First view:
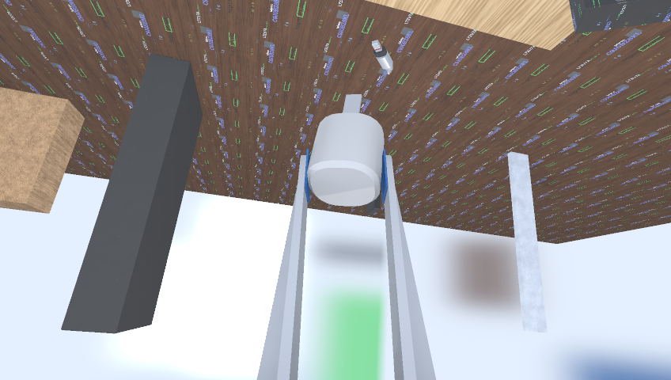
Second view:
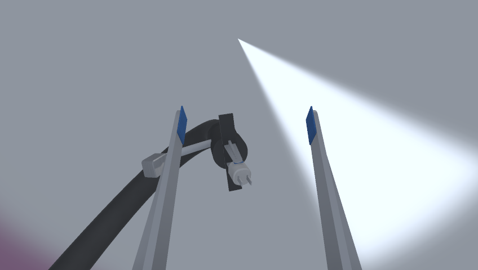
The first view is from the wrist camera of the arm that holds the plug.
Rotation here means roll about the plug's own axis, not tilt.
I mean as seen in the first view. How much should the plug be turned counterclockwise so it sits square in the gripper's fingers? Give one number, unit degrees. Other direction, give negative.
-9
